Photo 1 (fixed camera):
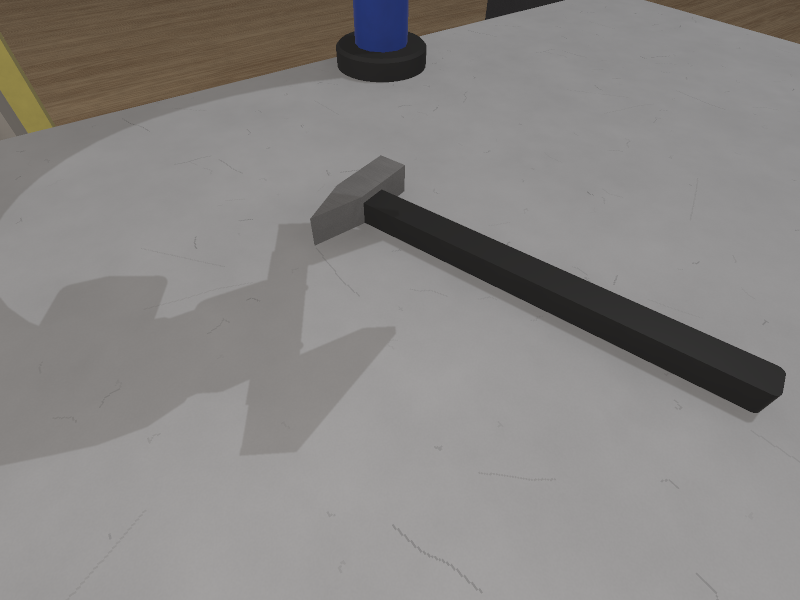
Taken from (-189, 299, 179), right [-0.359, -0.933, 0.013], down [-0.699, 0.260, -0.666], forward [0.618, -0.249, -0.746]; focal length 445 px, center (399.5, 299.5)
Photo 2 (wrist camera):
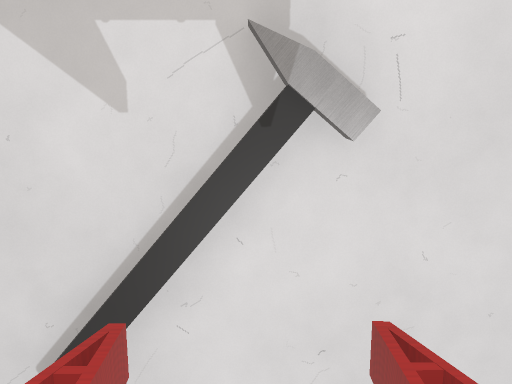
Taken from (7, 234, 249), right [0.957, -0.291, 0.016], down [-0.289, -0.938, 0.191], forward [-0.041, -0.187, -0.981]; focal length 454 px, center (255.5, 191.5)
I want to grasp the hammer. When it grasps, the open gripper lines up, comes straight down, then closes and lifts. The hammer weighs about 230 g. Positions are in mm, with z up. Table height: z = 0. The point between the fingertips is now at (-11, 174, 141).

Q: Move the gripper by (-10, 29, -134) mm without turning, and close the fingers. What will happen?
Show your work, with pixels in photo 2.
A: Open fingertips: (157, 175) and (274, 175)
Their height above the table: 8 mm
Way in: clear.
The fingers overlap it by 8 mm from their tips.
Width at the pads: 40 mm
Once gripped, the pads press on it head-on.
Weight: about 230 g
Center of mass: (292, 113), 45 mm horizontally from the middle of where it's gripped
The pads can hold that.
Answer: It's held firmly, and lifts cleanly.
